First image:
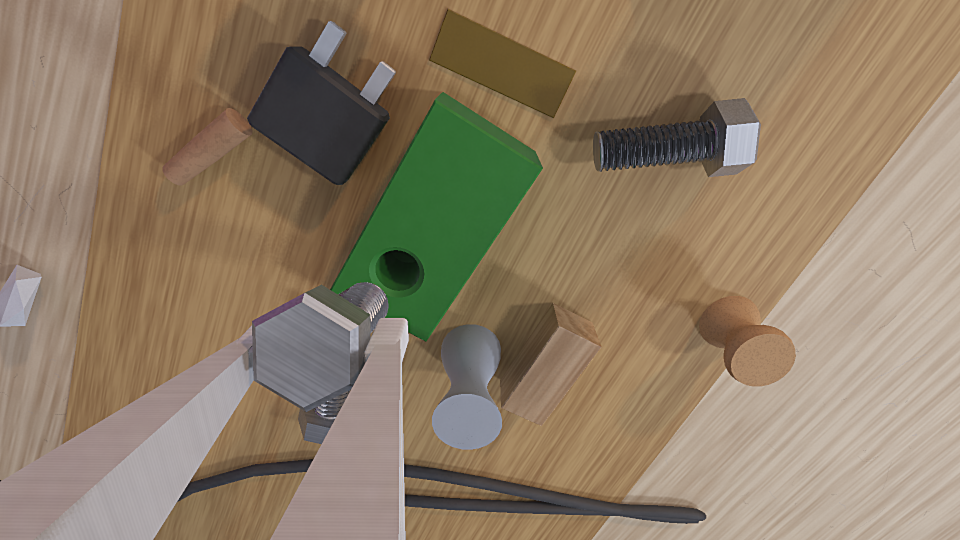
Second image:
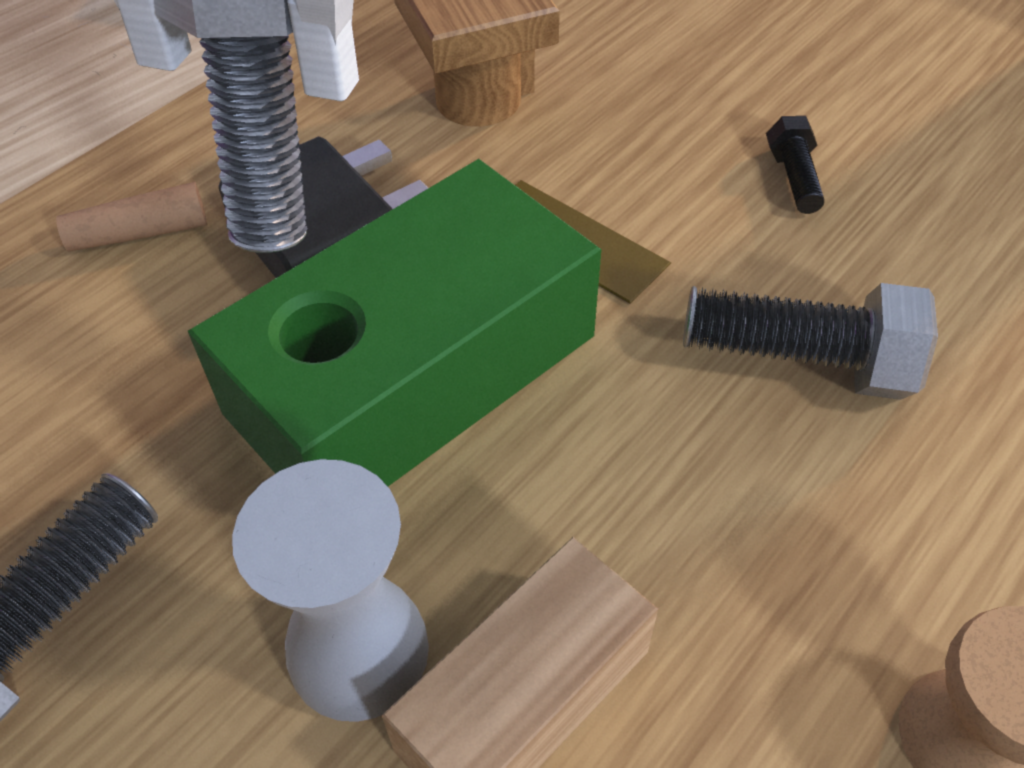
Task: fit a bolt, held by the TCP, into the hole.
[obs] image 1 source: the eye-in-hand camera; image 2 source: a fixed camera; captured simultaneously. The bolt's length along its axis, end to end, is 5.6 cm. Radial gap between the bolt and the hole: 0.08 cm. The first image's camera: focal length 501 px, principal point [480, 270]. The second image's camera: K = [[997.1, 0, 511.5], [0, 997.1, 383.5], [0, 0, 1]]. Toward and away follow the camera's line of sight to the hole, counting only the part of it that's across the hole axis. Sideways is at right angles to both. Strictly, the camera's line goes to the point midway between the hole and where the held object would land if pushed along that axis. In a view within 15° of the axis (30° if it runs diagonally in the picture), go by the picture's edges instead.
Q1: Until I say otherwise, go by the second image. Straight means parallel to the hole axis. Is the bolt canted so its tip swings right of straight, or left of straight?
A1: Left

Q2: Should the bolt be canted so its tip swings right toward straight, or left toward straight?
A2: Right

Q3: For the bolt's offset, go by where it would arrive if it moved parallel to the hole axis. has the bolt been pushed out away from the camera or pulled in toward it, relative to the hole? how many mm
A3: pushed out away from the camera, 3.5 mm

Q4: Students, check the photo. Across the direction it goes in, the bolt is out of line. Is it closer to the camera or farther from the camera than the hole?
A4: Farther

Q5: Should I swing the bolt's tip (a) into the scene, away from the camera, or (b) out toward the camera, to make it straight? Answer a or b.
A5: a

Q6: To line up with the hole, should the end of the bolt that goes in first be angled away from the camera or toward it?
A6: away

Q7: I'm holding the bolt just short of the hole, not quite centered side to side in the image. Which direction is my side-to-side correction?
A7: Rightward.

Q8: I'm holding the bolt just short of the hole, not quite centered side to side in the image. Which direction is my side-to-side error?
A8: Leftward.

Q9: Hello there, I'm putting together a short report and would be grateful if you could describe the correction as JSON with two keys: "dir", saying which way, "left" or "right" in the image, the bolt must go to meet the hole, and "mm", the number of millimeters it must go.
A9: {"dir": "right", "mm": 4.8}
